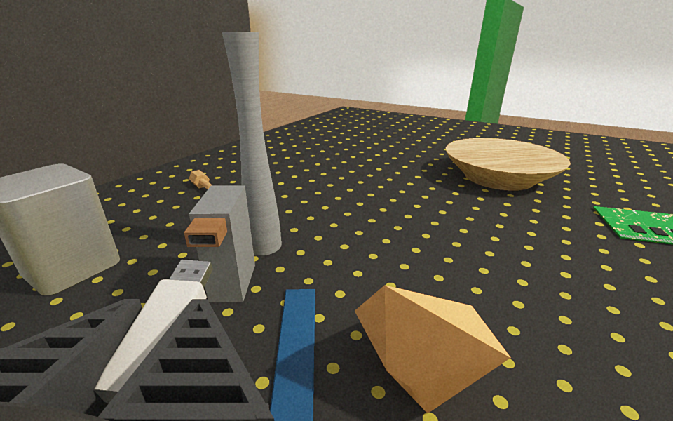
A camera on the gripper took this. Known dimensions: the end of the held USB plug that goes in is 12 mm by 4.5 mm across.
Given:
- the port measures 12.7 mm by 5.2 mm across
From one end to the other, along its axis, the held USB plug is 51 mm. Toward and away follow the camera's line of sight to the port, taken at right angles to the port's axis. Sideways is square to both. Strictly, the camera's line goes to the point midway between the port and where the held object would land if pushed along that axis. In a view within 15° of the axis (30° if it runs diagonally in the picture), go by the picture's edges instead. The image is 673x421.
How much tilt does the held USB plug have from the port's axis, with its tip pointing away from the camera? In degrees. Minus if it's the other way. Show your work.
Tip at [197, 264]
30 mm back along its center line: [159, 332]
If it were straight, that would be at [164, 321]
The difference has a component of 13.7 px away from the camera
At about 2.23 px/mm, that's 13.7 / 2.23 = 6.1 mm
Its back end leans asin(6.1 / 30) = 12° that way, so its tip points towards the camera
=> -12
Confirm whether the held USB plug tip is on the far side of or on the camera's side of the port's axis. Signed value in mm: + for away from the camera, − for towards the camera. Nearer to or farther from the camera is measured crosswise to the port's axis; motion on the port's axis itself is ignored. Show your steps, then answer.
Tip at [197, 264], port at [201, 239]
Gap along the axis ≈ 30.1 mm
Pushed straight in, it lands at [219, 225]
Its miss has a component of 20.6 px towards the camera
Scale that way ≈ 1.75 px/mm
Offset = 20.6 / 1.75 = 11.8 mm
=> -11.8
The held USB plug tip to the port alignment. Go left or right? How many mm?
left, 3.6 mm
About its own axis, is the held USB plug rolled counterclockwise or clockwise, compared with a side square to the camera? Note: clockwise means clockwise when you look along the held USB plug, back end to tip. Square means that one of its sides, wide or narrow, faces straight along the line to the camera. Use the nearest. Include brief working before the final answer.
Across its tip, its midline runs from [182, 263] to [212, 265]
Square to the camera, that would run from [182, 257] to [211, 270]
So it's rolled about 32° counterclockwise
=> counterclockwise
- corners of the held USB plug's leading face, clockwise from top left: [181, 259], [210, 261], [213, 269], [184, 267]
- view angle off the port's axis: 38 degrees
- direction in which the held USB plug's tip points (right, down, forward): [0.10, -0.62, 0.78]
